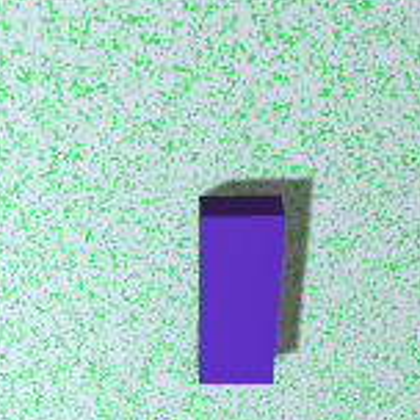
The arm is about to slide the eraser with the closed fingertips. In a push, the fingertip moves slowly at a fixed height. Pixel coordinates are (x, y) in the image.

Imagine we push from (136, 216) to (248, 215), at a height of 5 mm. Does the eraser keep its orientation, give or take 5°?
No
